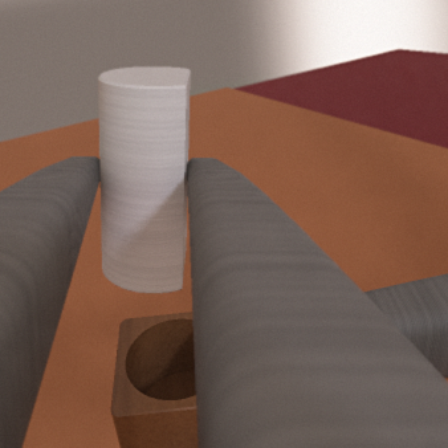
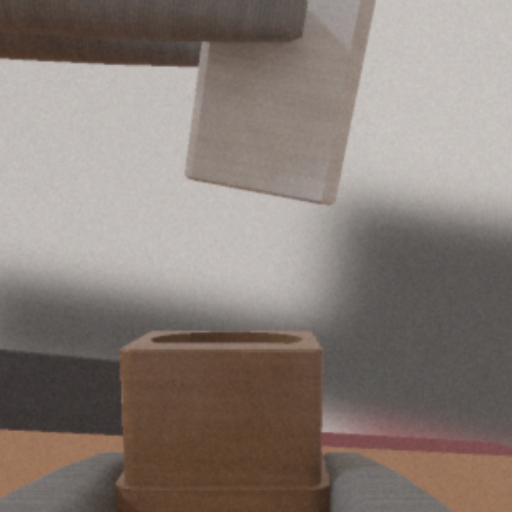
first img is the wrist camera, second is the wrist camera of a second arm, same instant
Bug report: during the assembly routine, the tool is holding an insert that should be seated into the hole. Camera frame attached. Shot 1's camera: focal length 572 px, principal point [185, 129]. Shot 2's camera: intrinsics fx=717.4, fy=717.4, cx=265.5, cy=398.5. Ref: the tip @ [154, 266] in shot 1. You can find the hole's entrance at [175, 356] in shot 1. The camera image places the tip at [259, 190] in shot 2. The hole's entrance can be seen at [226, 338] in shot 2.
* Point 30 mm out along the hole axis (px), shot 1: [160, 268]
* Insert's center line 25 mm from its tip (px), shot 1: [155, 175]
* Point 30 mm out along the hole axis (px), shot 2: [225, 166]
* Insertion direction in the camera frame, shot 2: [0.00, 0.98, 0.18]
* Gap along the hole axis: 26.1 mm
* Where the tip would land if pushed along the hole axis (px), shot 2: [260, 337]
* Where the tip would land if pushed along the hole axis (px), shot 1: [167, 340]
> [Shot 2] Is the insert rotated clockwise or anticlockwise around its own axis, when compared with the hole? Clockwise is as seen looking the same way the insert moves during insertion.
Clockwise
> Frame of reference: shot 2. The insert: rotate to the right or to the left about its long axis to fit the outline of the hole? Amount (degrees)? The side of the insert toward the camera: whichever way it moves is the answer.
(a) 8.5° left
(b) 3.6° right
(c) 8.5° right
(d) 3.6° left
b
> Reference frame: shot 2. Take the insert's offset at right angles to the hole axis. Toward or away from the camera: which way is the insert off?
Away from the camera
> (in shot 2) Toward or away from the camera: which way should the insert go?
Toward the camera
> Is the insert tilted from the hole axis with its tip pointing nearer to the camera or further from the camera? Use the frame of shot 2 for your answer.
Further
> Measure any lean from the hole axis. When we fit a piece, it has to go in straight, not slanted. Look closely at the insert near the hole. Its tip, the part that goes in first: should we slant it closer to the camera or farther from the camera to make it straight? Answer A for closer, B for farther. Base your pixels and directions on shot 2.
A
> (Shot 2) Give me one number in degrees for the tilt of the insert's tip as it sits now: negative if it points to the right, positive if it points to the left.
+9.7°
